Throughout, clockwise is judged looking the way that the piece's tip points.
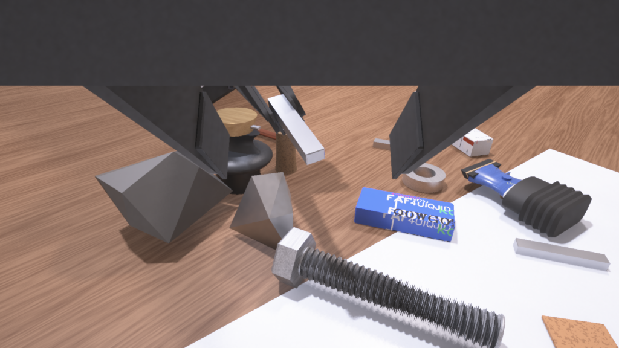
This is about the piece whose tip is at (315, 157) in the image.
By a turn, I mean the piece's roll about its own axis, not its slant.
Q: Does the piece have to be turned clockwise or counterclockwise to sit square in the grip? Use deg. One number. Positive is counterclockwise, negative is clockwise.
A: -20
